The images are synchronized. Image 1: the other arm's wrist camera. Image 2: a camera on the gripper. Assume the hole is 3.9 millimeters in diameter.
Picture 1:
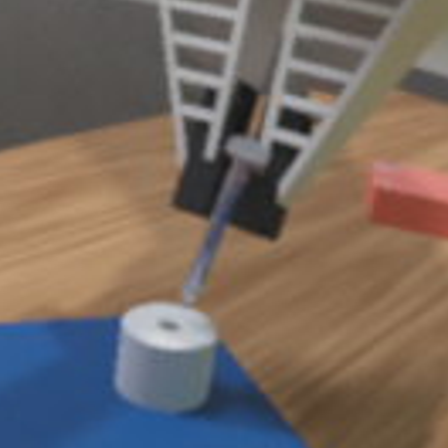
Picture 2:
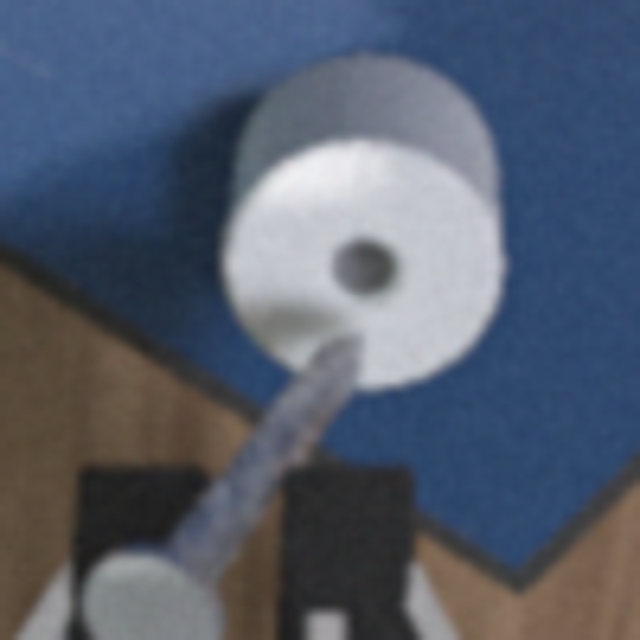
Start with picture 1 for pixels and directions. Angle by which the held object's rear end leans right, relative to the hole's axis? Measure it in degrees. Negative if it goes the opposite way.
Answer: 11.5
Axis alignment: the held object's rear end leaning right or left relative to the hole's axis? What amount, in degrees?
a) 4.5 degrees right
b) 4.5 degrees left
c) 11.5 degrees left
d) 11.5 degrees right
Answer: d
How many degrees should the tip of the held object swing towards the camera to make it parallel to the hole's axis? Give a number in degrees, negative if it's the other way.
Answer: 12.9
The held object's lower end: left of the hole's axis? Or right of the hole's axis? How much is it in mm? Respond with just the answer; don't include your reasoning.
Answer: right, 1.6 mm
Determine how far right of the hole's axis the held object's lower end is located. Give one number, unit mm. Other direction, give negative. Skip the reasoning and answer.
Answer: 1.6
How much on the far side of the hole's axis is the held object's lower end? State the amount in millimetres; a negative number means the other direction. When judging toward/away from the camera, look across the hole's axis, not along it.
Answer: 2.8
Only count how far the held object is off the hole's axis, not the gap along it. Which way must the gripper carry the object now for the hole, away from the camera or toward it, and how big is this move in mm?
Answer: Toward the camera, 2.8 mm.
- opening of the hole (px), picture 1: [170, 324]
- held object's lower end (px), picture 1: [182, 310]
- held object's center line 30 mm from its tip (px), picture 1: [242, 164]
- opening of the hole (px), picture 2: [363, 272]
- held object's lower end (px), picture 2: [360, 334]
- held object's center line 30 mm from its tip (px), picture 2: [173, 586]
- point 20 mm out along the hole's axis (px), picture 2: [356, 465]
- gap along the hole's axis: 1.6 mm
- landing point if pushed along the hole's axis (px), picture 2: [360, 320]
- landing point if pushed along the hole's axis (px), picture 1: [181, 318]
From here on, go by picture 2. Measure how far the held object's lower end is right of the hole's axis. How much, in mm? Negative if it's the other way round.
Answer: 0.0
